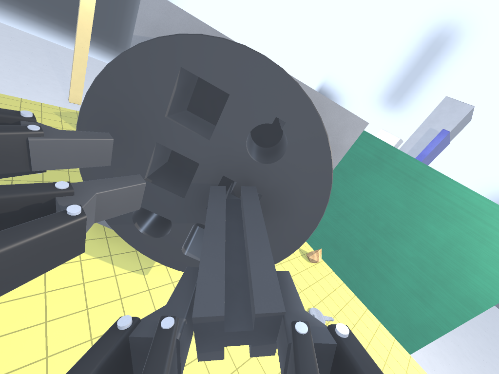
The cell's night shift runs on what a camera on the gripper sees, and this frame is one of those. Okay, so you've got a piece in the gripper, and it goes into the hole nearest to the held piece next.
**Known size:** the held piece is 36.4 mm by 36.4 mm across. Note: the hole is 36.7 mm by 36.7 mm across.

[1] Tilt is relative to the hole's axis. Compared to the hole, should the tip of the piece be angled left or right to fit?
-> Right.
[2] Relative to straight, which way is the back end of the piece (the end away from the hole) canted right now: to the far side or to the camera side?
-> Far side
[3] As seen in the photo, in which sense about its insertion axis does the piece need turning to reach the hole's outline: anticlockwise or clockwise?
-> clockwise
